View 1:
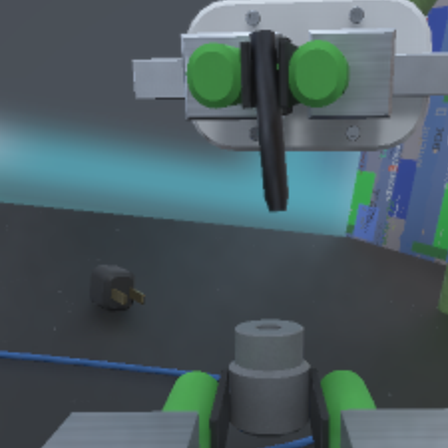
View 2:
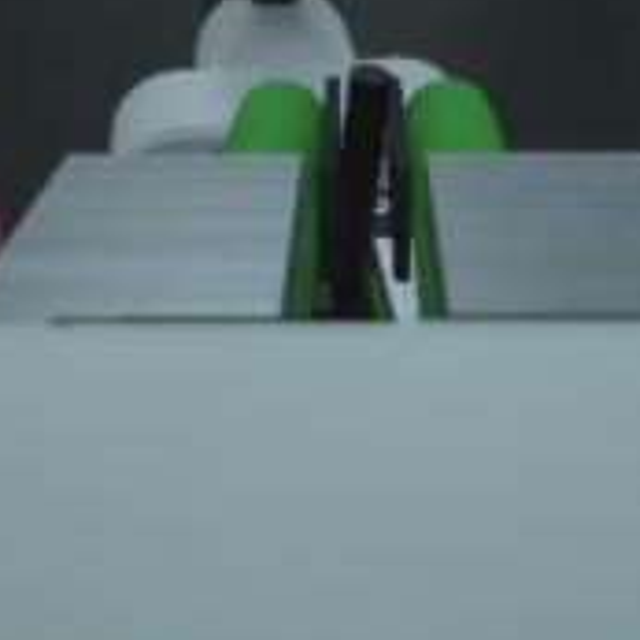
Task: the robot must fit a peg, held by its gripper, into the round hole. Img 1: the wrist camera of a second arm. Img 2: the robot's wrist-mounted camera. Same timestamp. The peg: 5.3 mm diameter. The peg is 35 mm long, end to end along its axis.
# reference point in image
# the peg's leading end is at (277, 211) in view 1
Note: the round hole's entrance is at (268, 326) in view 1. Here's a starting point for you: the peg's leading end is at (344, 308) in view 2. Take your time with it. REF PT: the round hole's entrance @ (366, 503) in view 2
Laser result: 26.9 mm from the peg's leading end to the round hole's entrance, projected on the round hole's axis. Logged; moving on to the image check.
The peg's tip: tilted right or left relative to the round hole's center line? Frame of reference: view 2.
Left
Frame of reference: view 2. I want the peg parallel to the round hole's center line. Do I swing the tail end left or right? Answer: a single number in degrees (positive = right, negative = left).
-5
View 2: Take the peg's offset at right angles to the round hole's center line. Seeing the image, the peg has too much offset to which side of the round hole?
The left
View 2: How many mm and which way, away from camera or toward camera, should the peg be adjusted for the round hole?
7.2 mm toward the camera.
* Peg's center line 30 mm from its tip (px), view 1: (264, 62)
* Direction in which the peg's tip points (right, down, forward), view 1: [0.09, 0.98, 0.18]
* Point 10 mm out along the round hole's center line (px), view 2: (367, 447)
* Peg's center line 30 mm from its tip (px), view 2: (366, 112)
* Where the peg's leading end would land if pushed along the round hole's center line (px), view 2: (343, 461)
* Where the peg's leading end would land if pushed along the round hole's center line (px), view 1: (278, 334)
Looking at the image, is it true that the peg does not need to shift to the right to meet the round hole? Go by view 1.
Yes
